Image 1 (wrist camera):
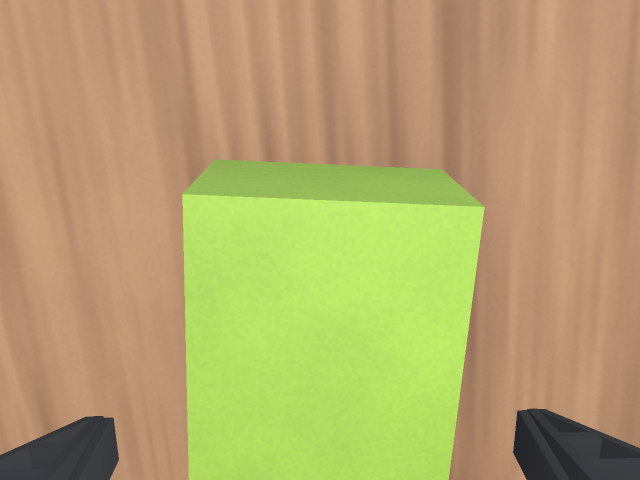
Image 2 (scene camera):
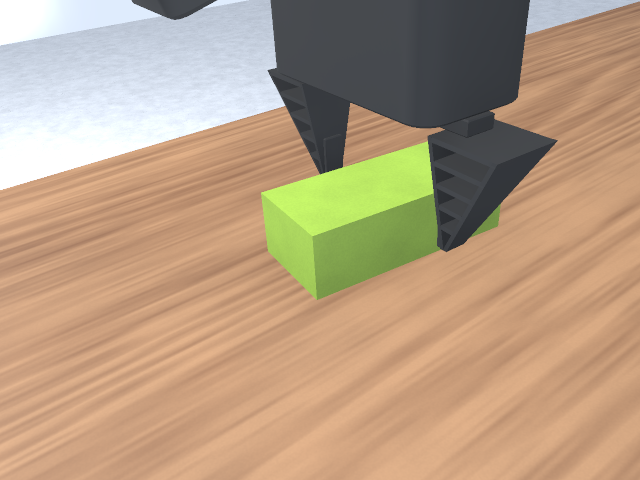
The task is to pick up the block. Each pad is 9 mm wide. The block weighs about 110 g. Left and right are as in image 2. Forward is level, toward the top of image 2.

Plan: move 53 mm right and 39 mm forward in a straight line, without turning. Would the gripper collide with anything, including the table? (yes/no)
no
